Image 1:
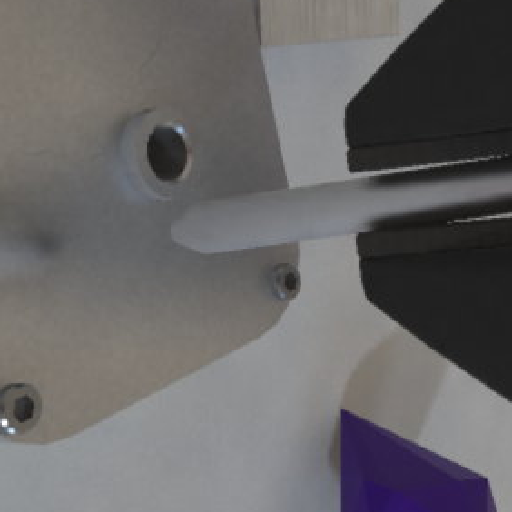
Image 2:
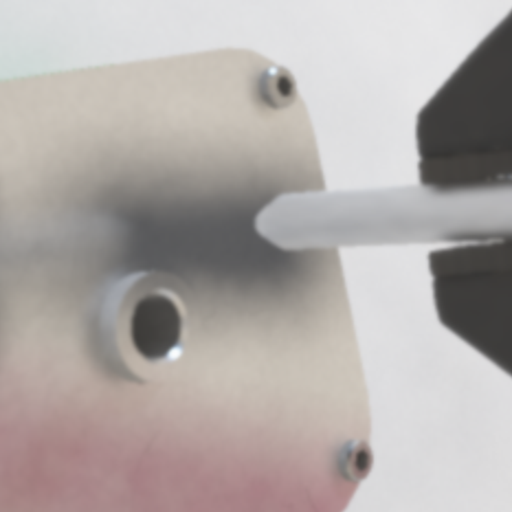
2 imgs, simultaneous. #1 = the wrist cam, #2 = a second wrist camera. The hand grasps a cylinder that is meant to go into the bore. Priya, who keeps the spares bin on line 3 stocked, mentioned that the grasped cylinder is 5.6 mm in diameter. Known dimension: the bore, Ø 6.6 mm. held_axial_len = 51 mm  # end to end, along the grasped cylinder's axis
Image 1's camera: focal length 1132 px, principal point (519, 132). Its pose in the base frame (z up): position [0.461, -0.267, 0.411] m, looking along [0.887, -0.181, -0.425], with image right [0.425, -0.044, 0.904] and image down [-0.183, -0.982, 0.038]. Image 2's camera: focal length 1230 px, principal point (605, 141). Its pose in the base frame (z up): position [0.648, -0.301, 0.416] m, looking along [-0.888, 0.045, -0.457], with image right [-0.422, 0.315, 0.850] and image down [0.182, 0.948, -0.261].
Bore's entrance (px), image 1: (170, 152)
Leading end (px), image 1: (178, 231)
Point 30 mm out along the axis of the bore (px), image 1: (382, 123)
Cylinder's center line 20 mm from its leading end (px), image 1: (340, 208)
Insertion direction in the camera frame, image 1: [-0.89, 0.11, 0.45]
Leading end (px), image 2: (265, 223)
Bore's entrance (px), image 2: (160, 326)
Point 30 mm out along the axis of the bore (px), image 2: (405, 311)
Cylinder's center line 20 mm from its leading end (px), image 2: (409, 214)
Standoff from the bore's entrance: 7.7 mm
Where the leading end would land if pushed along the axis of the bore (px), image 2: (210, 229)
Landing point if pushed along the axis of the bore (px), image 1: (126, 236)
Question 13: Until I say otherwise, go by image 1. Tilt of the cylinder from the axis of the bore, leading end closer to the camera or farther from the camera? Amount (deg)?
7 degrees closer
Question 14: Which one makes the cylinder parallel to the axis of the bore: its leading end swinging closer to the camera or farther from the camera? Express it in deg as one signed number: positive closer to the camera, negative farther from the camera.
-7
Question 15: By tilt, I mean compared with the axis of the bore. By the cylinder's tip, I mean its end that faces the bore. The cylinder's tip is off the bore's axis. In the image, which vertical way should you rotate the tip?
Up
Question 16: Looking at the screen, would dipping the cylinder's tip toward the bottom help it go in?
No
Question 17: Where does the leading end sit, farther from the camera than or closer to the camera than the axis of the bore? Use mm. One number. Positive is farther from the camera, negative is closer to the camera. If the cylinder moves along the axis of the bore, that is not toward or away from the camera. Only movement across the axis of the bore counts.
-8.2
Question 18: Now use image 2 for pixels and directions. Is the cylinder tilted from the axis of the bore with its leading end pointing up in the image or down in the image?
Up
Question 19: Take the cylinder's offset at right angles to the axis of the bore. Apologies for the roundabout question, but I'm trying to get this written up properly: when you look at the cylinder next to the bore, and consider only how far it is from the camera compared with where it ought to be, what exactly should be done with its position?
Move it closer to the camera
